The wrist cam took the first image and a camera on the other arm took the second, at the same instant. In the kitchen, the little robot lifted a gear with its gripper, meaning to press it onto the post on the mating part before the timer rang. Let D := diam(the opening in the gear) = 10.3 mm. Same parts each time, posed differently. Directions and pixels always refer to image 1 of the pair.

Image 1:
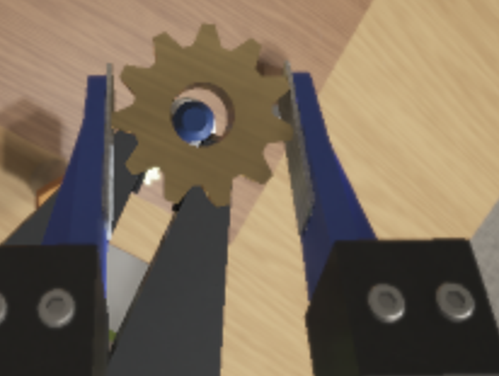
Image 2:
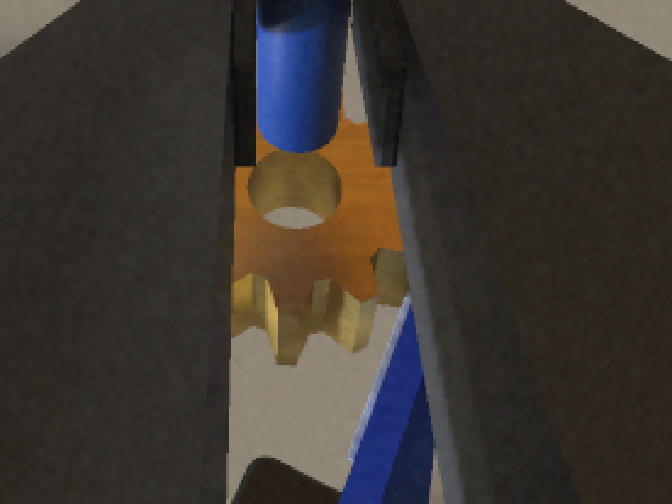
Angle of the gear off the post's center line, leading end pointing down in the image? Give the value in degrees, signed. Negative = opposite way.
0

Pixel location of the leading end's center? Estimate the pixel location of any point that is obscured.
(197, 117)

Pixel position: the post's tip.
(194, 120)

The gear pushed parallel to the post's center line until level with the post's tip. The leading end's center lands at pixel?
(194, 120)

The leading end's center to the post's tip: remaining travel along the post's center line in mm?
10 mm

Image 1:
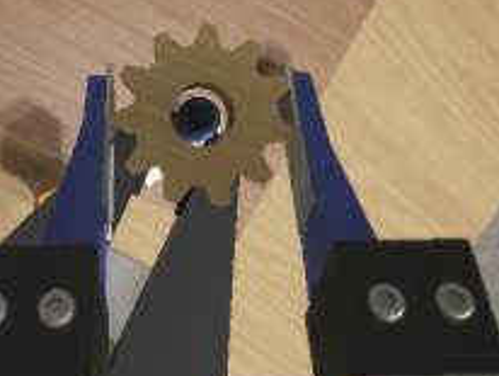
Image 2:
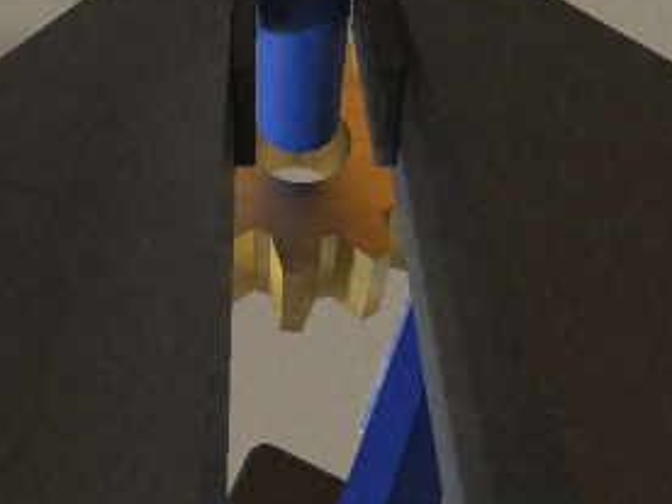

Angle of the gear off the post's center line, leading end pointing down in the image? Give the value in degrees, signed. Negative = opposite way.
0

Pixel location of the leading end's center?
(197, 117)

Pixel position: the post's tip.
(199, 118)

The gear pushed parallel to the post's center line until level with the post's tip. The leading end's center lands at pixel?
(197, 118)

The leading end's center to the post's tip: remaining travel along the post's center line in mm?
1 mm
